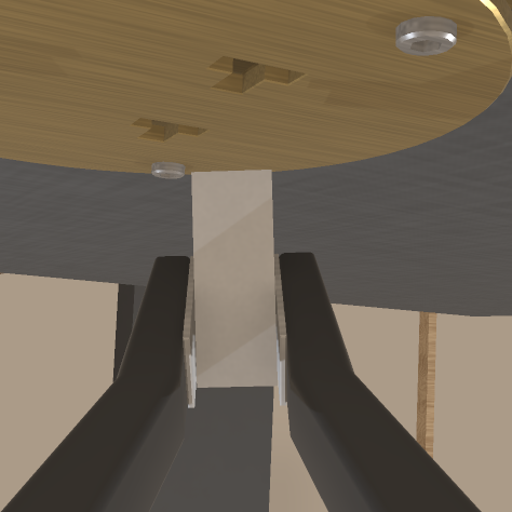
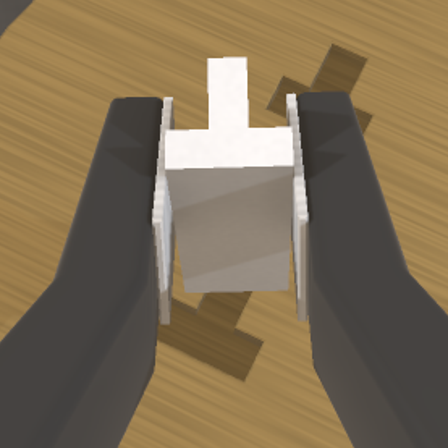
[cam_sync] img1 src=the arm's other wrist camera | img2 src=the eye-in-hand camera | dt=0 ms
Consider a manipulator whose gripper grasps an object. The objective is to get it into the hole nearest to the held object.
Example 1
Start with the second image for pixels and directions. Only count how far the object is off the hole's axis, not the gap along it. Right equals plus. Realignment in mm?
-0.7 mm

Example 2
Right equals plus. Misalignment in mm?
0.7 mm

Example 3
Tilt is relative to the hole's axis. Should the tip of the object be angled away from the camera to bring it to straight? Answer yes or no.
yes

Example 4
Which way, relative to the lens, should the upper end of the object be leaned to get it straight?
Toward the lens

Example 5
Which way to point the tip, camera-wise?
Away from the camera.

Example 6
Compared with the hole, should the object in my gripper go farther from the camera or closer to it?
It should go closer to the camera.

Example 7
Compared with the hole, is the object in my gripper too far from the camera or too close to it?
It's too far from the camera.

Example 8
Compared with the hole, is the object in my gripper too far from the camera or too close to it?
It's too far from the camera.

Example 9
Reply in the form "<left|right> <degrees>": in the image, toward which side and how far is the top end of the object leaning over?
left 5

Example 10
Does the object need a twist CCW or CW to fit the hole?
It needs a 27° twist CW.
